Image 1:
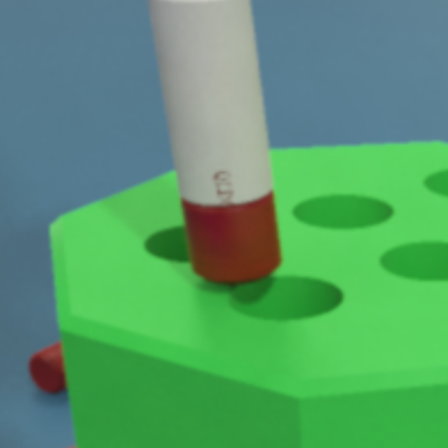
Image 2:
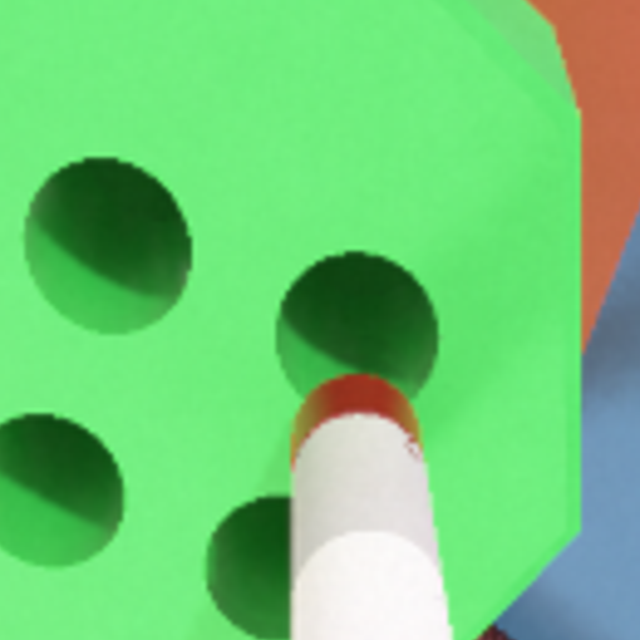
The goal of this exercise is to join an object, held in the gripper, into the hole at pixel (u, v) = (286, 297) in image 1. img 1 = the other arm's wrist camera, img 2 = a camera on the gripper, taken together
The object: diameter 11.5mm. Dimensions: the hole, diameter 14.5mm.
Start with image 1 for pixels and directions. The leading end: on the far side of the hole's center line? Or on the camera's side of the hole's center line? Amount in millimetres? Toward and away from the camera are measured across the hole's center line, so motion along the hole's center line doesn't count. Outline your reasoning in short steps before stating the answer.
Image 1: leading end at [238, 269], hole at [286, 297]
Image 2: leading end at [355, 435], hole at [357, 338]
Let g be the gap along the axis, d the offset away from image 1's camera, and s the offset to the right in image 1
s ≈ -5.7 mm
In image 1 it looks 3.8 mm out along the axis: 0.92 g + 0.39 d + 0.01 s = 3.8
In image 2 it looks 0.5 mm across the axis (right is positive): -0.67 d - 0.74 s = 0.5
Solving: g = 1.8 mm, d = 5.5 mm
Answer: 5.5 mm to the far side
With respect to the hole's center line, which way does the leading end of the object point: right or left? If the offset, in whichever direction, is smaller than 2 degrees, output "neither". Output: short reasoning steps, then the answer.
Leading end at [238, 269]
30 mm back along its center line: [205, 39]
If it were straight, that would be at [218, 37]
The difference has a component of 13.6 px left
At about 8.71 px/mm, that's 13.6 / 8.71 = 1.6 mm
Its back end leans asin(1.6 / 30) = 3° that way, so its leading end points right
Answer: right
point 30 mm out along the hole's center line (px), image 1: [270, 65]
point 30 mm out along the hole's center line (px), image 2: [348, 453]
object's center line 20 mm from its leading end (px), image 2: [362, 521]
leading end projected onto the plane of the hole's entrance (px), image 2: [356, 428]
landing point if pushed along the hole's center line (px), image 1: [239, 282]
